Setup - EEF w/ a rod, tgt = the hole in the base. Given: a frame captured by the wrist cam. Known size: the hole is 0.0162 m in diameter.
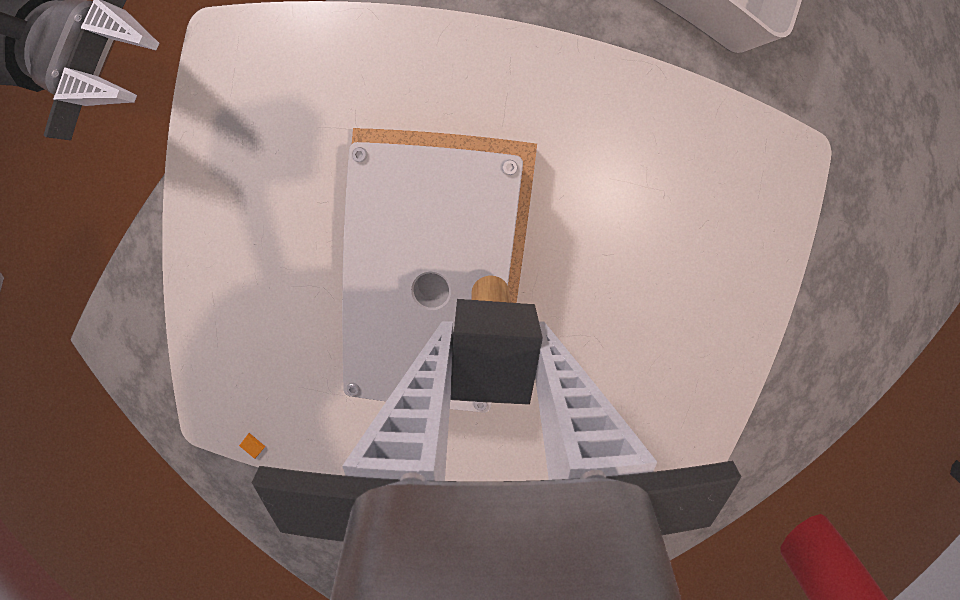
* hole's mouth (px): [431, 291]
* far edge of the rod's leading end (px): [487, 305]
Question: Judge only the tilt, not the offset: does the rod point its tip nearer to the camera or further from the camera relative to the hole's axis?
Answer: nearer
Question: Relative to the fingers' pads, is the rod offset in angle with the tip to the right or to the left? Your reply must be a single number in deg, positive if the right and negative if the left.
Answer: 0
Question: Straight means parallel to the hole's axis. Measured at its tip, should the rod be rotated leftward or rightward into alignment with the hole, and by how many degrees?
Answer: Rightward, 2°
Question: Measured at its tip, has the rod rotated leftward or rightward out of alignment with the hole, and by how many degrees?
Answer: Leftward, 2°
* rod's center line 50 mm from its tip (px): [493, 360]
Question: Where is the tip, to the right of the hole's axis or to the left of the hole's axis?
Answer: right
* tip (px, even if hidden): [490, 291]
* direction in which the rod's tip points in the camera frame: [0.00, -0.47, 0.89]
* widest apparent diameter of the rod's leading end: 32 px
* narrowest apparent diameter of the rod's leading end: 29 px
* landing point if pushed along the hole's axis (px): [490, 285]
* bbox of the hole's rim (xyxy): [413, 273, 448, 308]
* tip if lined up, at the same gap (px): [428, 297]
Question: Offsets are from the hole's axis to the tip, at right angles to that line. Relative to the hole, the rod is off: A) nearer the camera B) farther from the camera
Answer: A
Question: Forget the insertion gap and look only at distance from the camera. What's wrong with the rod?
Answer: Too close to the camera.
